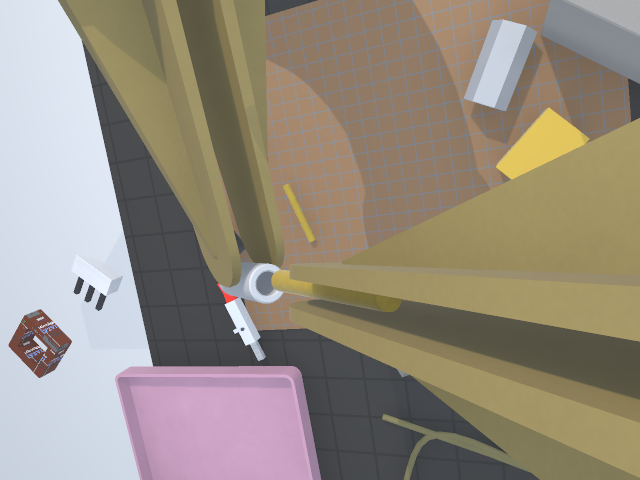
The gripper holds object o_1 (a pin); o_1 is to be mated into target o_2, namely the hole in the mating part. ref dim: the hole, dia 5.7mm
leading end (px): (281, 280)
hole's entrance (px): (268, 283)
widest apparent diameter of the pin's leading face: 22 px
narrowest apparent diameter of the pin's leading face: 20 px
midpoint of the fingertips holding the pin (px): (327, 286)
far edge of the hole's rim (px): (279, 285)
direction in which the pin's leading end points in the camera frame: [-0.46, 0.01, 0.89]
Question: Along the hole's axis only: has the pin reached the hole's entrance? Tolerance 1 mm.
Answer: no
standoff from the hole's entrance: 7 mm
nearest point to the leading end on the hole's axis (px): (281, 285)
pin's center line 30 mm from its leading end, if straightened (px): (353, 290)
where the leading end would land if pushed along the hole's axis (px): (268, 278)
